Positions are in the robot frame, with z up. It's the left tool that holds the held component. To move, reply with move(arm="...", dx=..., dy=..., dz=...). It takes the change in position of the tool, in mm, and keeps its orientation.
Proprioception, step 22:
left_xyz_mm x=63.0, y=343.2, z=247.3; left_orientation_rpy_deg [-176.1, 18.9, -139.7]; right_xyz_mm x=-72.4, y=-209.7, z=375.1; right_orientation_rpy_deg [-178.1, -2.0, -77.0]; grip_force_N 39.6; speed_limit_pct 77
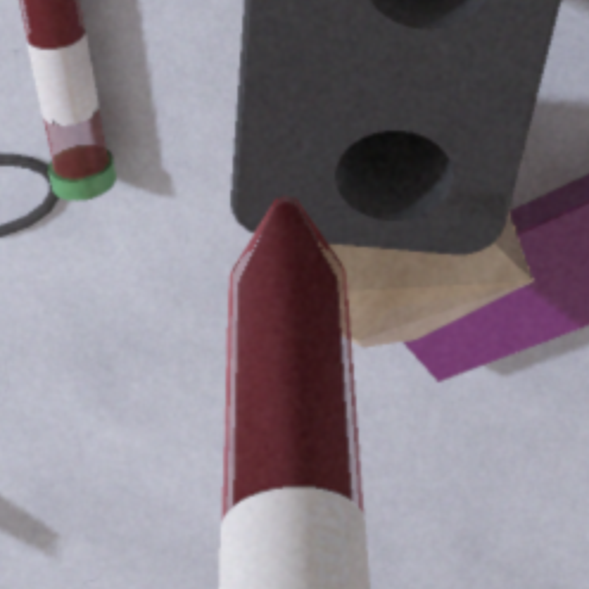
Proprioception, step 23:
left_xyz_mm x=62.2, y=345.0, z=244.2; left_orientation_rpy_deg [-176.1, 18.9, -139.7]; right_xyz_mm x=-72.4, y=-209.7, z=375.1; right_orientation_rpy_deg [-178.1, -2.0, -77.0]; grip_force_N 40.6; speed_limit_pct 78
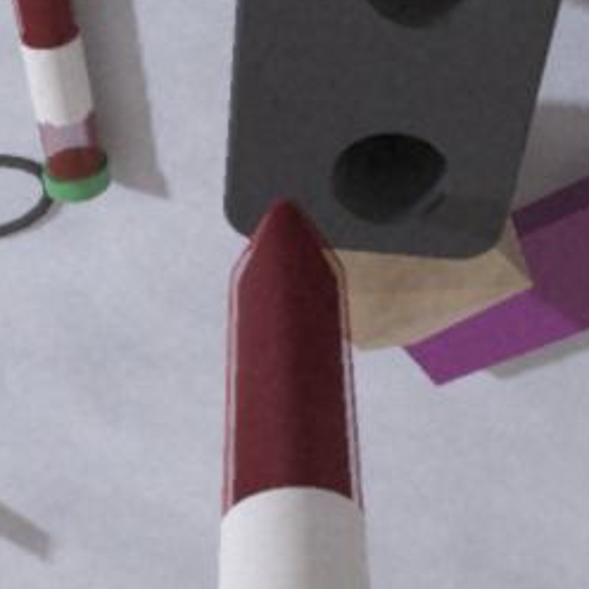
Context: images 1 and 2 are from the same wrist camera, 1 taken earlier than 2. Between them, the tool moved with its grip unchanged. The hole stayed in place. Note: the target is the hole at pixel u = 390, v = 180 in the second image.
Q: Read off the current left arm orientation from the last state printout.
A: [-176.1, 18.9, -139.7]
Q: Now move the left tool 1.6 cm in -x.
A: move(arm="left", dx=-16.0, dy=0.0, dz=0.0)
